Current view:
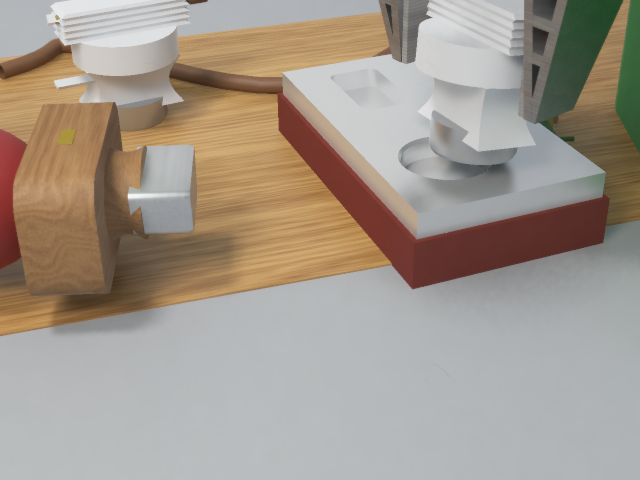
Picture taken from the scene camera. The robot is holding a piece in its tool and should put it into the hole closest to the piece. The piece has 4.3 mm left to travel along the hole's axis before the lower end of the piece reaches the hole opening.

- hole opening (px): (445, 157)
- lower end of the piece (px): (472, 149)
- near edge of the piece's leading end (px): (471, 164)
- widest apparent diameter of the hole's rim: 89 px
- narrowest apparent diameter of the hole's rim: 40 px
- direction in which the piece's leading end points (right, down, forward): [-0.05, 0.90, 0.43]
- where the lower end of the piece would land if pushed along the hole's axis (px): (471, 162)
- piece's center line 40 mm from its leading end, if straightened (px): (481, 20)

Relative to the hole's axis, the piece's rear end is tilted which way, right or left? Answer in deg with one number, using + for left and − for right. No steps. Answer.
-3

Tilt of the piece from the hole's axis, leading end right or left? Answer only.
left

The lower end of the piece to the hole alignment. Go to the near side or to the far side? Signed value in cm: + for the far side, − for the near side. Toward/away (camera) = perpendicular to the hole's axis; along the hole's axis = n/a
0.26

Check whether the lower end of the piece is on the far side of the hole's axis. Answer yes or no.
no

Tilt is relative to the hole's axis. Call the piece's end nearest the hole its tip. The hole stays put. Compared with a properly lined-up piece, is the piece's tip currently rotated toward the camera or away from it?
The tip is rotated 7° toward the camera.

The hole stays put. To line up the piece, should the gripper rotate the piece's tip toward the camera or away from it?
Rotate the tip 7° away from the camera.
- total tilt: 7 degrees
